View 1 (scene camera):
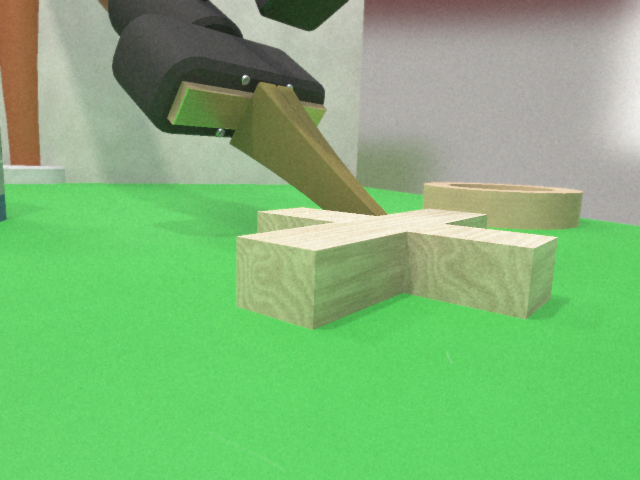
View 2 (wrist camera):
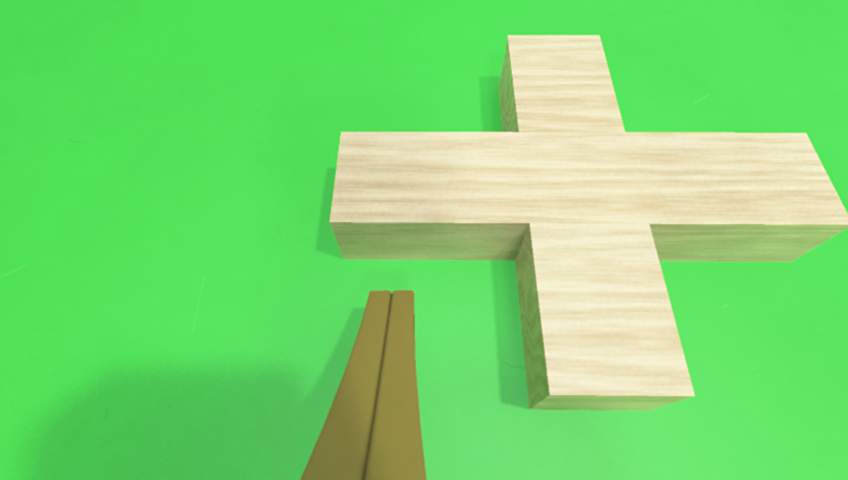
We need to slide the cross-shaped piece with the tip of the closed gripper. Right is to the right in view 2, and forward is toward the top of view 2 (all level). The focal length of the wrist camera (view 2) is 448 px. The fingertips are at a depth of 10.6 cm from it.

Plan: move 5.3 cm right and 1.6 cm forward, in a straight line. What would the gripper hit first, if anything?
The cross-shaped piece

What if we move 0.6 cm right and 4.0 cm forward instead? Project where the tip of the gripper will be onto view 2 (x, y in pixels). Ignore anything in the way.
[418, 179]

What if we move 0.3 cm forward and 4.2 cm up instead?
[375, 210]

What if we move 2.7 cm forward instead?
[396, 218]

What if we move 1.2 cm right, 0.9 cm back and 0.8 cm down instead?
[442, 364]
